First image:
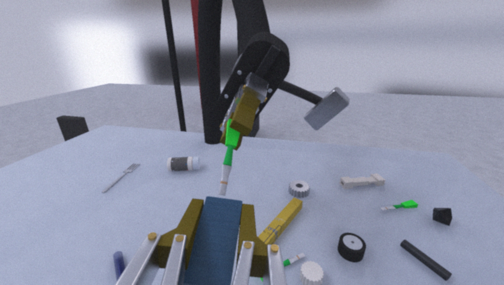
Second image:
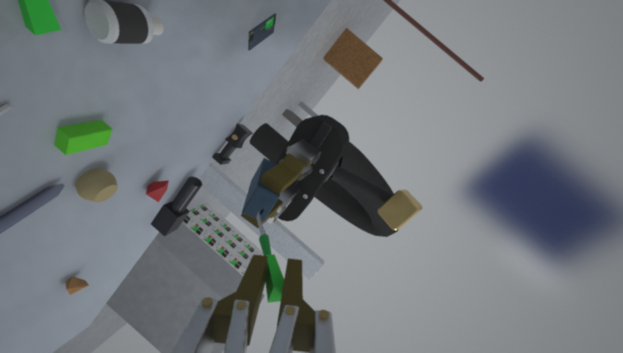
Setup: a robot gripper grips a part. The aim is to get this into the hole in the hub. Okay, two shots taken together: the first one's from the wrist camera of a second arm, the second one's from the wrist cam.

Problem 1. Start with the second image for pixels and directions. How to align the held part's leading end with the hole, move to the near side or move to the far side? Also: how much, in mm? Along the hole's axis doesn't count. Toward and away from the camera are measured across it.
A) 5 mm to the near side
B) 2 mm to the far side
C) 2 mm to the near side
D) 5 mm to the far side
B
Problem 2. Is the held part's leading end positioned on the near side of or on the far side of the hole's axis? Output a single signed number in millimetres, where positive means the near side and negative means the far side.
2
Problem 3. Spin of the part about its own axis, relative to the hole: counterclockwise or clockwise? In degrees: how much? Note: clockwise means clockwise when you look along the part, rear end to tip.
Unclear from this view: probably between 5.0° clockwise and 26.0° counterclockwise. I'd look again from closer, or from another side.
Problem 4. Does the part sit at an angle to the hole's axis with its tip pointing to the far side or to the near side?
near side
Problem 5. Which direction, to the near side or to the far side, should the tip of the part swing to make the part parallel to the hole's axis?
far side
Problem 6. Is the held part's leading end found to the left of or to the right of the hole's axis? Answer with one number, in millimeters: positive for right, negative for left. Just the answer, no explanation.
-2
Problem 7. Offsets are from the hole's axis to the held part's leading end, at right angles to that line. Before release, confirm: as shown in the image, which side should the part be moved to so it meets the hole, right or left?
Right
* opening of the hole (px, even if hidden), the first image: [218, 200]
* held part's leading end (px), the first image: [221, 195]
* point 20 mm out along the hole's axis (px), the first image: [223, 178]
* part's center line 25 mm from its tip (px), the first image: [227, 165]
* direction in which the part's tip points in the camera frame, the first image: [-0.12, 0.88, -0.47]
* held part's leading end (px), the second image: [258, 214]
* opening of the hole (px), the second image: [261, 212]
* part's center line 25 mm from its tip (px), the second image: [263, 238]
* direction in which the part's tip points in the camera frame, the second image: [-0.31, -0.55, 0.78]
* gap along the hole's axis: 7 mm
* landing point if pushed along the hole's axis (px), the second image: [259, 209]
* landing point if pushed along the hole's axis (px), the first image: [220, 202]
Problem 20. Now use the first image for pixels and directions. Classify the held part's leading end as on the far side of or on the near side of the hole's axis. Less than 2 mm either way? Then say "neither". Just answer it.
far side
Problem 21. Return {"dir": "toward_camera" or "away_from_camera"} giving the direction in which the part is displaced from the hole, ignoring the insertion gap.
{"dir": "away_from_camera"}
